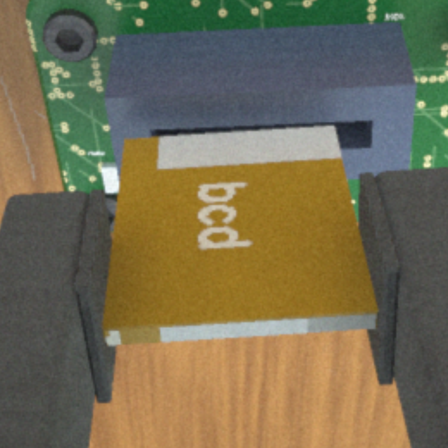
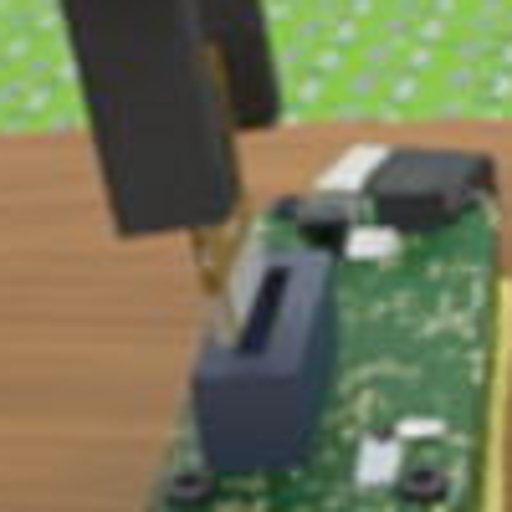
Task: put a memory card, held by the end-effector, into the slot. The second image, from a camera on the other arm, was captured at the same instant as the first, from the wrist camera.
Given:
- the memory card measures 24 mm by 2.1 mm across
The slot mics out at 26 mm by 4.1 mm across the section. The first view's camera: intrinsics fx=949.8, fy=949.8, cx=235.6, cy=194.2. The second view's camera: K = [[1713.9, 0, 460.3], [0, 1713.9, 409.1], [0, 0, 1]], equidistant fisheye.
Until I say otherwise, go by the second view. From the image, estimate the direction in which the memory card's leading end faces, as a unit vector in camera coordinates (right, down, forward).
[0.16, 0.88, 0.46]

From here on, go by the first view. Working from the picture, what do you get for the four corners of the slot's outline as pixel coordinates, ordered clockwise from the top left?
[150, 129], [373, 120], [371, 148], [153, 157]

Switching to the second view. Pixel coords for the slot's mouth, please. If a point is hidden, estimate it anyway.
[264, 309]

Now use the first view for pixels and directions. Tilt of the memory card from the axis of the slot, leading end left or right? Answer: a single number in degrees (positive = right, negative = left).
-2

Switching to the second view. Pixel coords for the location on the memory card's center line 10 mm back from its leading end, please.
[226, 235]

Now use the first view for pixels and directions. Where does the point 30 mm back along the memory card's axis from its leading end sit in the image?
[239, 314]

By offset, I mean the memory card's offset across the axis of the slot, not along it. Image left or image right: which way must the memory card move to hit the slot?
Image right

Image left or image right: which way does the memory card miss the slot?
Image left

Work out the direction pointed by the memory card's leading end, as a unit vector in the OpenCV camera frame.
[-0.04, -0.57, 0.82]

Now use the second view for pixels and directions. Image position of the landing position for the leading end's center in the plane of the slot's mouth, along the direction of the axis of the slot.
[245, 322]

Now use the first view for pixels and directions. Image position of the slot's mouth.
[261, 139]

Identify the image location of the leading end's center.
[229, 139]

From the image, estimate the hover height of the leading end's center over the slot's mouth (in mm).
2.3 mm

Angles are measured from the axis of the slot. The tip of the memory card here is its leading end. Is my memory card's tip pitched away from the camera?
Yes.

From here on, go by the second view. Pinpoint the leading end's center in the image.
[243, 306]

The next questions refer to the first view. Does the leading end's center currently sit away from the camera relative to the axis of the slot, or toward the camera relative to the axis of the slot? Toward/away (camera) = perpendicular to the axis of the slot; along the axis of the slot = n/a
Toward

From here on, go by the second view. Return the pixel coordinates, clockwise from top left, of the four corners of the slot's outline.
[264, 267], [293, 266], [264, 355], [232, 356]

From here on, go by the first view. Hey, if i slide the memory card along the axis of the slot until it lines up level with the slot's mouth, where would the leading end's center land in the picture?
[229, 127]

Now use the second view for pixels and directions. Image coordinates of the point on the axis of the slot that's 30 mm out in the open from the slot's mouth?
[237, 93]

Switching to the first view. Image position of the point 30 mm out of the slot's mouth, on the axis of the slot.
[269, 332]

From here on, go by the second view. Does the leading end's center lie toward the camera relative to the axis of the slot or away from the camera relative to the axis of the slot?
Toward

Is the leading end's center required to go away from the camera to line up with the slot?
Yes

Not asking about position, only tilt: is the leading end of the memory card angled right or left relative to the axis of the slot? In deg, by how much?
Right, 5 degrees

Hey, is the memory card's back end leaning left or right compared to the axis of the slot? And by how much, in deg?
Left, 5 degrees
